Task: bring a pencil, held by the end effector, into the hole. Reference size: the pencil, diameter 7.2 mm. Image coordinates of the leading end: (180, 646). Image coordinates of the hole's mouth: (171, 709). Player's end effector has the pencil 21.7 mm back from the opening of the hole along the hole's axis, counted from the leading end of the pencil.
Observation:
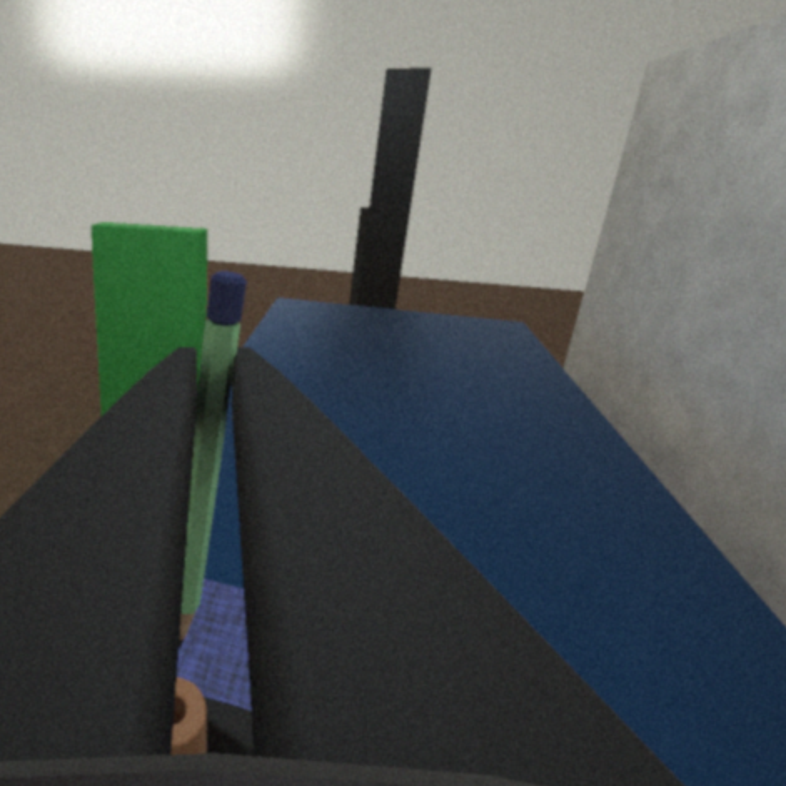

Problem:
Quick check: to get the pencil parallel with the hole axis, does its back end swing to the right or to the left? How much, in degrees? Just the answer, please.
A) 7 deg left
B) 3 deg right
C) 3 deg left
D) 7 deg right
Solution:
A
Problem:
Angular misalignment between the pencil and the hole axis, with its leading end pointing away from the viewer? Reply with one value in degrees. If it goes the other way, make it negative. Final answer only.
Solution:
1
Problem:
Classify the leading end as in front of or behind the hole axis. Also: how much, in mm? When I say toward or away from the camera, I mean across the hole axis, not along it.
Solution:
0.8 mm behind
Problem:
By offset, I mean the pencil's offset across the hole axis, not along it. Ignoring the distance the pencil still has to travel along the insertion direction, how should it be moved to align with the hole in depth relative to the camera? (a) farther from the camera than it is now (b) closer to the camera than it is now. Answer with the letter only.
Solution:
b
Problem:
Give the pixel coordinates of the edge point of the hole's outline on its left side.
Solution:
(156, 710)
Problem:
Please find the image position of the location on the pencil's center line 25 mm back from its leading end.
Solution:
(190, 570)
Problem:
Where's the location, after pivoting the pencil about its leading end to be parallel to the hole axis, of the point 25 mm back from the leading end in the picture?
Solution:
(178, 570)
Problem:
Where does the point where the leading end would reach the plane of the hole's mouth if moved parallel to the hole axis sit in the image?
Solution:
(181, 705)
